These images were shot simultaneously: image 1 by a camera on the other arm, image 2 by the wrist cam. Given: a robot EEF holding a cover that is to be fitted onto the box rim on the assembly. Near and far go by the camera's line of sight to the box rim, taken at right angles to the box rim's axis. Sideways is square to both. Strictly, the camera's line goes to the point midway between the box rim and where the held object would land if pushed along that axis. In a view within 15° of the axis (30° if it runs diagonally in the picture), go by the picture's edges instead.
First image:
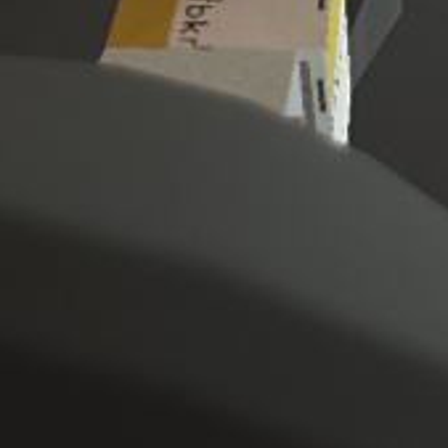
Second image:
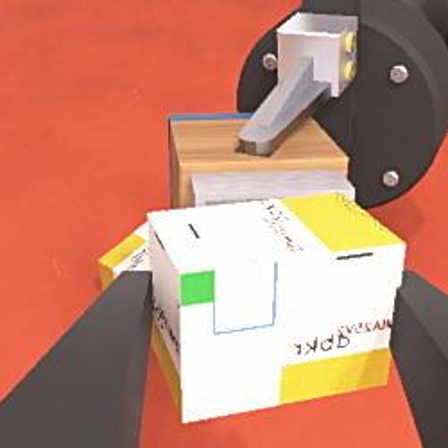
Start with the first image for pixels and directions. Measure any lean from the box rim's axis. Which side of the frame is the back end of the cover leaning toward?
Left
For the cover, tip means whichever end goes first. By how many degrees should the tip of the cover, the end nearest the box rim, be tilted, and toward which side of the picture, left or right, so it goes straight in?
4° to the left
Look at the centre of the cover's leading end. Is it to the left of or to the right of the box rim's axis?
Right
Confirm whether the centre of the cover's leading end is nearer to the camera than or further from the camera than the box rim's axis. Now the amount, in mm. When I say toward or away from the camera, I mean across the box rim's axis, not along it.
7.8 mm further
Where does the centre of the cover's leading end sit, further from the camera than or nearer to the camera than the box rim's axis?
Further
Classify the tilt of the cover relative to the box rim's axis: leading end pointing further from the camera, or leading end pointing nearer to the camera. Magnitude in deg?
10° further
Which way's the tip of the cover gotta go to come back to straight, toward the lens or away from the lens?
Toward
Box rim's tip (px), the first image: [217, 151]
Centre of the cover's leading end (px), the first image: [233, 139]
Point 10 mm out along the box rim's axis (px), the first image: [230, 102]
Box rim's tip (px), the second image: [273, 243]
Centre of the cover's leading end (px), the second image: [245, 269]
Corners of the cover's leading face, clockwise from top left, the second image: [147, 212], [340, 191], [329, 317], [152, 345]
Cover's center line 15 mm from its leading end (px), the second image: [270, 303]
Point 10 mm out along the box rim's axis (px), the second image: [282, 263]
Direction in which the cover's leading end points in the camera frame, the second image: [-0.28, -0.42, 0.86]
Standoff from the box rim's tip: 10.8 mm
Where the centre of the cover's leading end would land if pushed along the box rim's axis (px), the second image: [238, 247]
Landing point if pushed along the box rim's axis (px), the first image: [220, 191]
